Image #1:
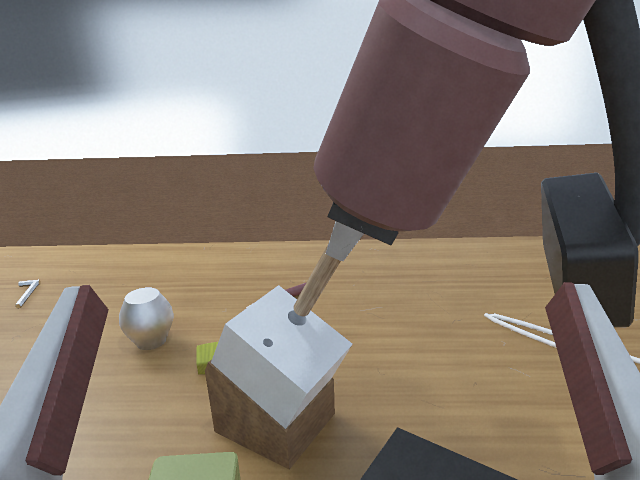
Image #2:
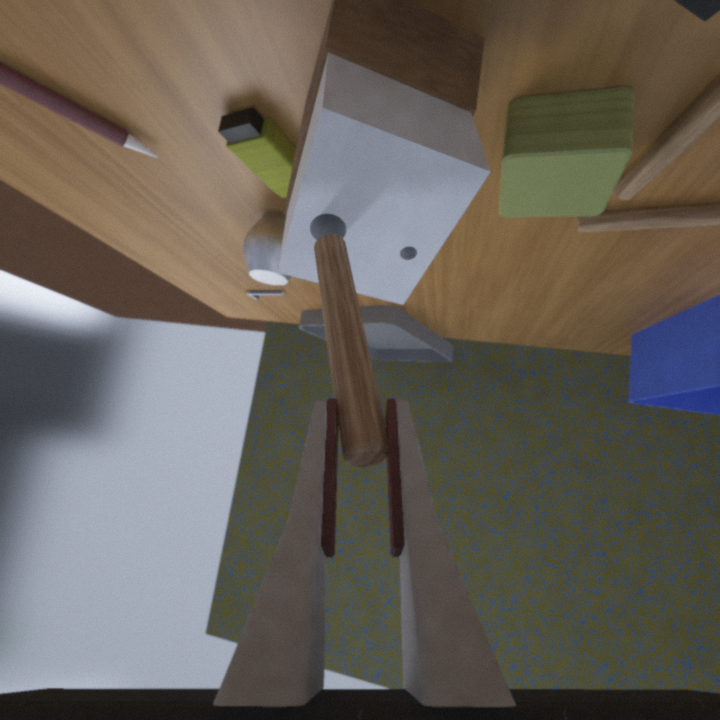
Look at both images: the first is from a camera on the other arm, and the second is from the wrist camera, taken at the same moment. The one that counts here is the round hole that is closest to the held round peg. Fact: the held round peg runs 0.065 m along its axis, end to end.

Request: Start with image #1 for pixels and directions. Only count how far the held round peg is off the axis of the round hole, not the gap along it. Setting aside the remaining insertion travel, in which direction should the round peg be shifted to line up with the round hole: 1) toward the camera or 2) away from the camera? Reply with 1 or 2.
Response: 2
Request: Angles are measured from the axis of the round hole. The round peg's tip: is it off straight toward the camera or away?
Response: Away, by 9°.
